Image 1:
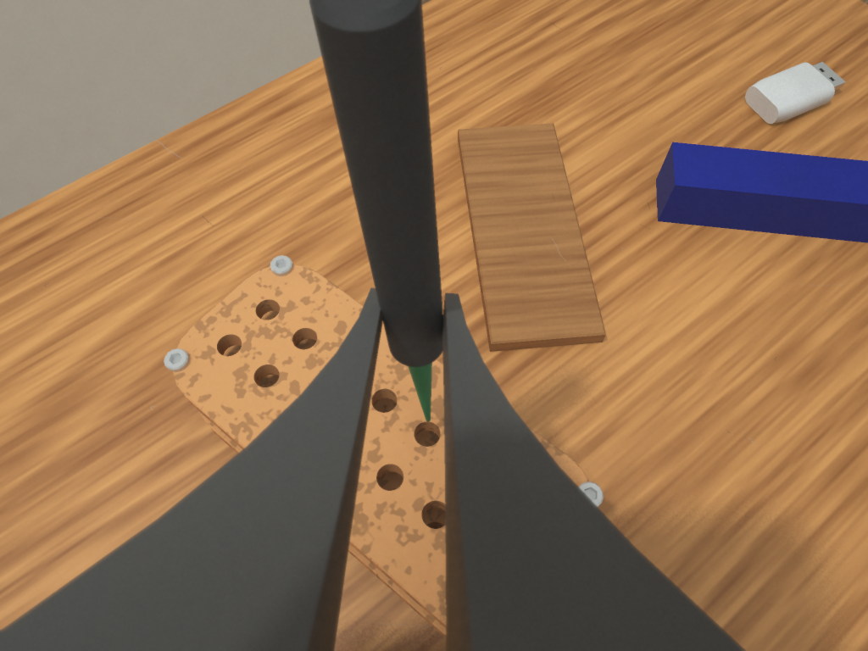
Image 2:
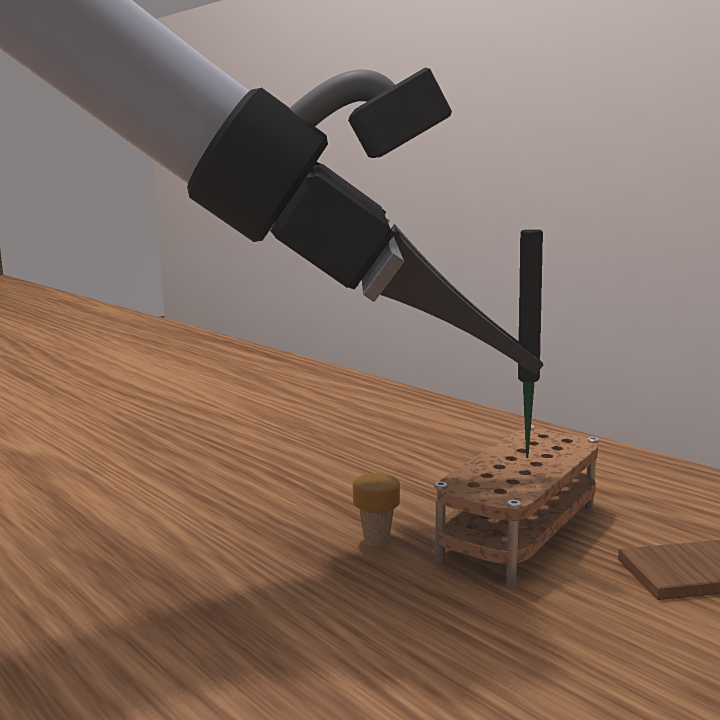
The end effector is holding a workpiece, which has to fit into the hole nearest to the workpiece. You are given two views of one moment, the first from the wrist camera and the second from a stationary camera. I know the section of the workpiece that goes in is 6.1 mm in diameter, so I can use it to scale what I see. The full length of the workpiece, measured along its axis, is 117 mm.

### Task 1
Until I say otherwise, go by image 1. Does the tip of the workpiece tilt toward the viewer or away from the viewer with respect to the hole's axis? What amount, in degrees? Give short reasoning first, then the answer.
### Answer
Tip at [428, 419]
50 mm back along its center line: [413, 321]
If it were straight, that would be at [428, 320]
The difference has a component of 1.2 px toward the viewer
At about 4.79 px/mm, that's 1.2 / 4.79 = 0.3 mm
Its back end leans asin(0.3 / 50) = 0° that way
=> 0 degrees
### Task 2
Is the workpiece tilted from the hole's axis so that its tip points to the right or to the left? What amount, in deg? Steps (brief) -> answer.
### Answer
Tip at [428, 419]
50 mm back along its center line: [413, 321]
If it were straight, that would be at [428, 320]
The difference has a component of 14.4 px to the left
At about 5.49 px/mm, that's 14.4 / 5.49 = 2.6 mm
Its back end leans asin(2.6 / 50) = 3° that way, so its tip points to the right
=> Right, 3 degrees
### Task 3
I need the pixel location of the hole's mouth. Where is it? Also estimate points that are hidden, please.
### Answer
[427, 433]
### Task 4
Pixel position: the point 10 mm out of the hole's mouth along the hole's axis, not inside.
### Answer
[427, 419]
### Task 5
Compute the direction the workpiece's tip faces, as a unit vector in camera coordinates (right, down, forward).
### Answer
[0.05, 0.48, 0.88]
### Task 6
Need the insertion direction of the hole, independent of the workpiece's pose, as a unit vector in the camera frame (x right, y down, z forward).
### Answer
[-0.01, 0.48, 0.88]
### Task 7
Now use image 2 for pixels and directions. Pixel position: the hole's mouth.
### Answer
[525, 472]
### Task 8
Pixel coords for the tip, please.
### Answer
[527, 457]
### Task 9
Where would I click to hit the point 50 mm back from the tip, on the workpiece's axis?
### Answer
[529, 363]
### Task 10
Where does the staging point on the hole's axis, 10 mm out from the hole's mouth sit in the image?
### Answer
[525, 454]
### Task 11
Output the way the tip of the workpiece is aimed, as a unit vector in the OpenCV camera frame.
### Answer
[0.02, 0.98, 0.19]
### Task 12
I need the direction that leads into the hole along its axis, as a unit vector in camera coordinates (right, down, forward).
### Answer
[0.01, 0.97, 0.24]
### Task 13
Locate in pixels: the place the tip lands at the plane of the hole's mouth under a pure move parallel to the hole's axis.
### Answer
[526, 472]
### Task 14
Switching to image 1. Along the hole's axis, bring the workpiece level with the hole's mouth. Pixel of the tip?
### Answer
[428, 431]
